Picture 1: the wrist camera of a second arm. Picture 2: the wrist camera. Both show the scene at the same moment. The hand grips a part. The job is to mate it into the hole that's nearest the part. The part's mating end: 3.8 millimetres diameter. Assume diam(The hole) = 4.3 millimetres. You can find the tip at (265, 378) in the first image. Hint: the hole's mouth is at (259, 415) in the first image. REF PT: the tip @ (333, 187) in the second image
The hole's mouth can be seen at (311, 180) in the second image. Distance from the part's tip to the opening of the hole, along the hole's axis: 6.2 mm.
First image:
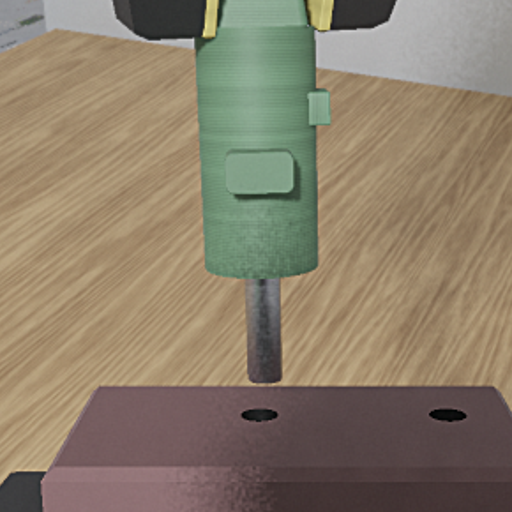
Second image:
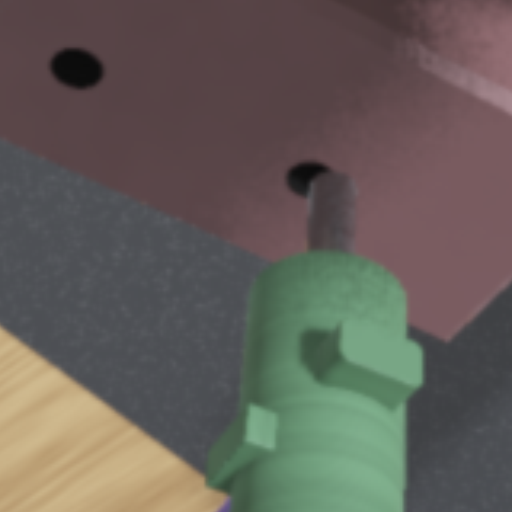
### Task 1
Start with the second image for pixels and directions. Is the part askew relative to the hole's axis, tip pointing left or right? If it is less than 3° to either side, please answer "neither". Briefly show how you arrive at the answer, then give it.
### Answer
Tip at (333, 187)
20 mm back along its center line: (323, 385)
If it were straight, that would be at (316, 385)
The difference has a component of 6.5 px right
At about 14.06 px/mm, that's 6.5 / 14.06 = 0.5 mm
Its back end leans asin(0.5 / 20) = 1° that way, so its tip points left
So: neither
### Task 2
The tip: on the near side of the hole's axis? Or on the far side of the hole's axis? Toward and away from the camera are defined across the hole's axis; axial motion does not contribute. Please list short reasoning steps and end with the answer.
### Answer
The second image: tip at (333, 187), hole at (311, 180)
The first image: tip at (265, 378), hole at (259, 415)
Let g be the gap along the axis, d the offset away from the second image's camera, and s the offset to the right in the second image
s ≈ 1.8 mm
In the second image it looks 0.4 mm out along the axis: 0.7 g + 0.71 d - 0.01 s = 0.4
In the first image it looks 3.8 mm out along the axis: 0.94 g + 0.31 d - 0.15 s = 3.8
Solving: g = 6.1 mm, d = -5.5 mm
So: Near side
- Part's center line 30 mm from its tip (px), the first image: (256, 88)
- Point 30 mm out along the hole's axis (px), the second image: (282, 472)
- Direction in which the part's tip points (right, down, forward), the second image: [0.04, -0.76, 0.65]
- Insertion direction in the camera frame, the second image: [0.07, -0.76, 0.65]
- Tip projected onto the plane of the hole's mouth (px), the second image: (338, 133)
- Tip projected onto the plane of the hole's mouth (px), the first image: (265, 433)
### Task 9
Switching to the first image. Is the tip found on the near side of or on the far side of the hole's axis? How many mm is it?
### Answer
Near side, 5.8 mm
